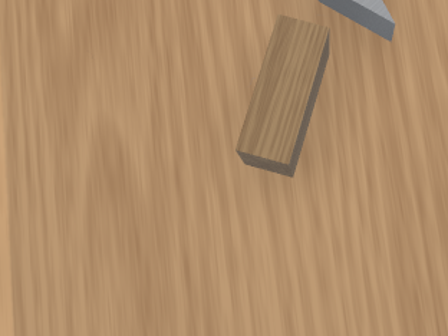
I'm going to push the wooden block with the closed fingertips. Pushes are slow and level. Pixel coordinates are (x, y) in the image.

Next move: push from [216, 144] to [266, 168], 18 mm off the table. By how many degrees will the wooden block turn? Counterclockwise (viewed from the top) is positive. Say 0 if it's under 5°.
29
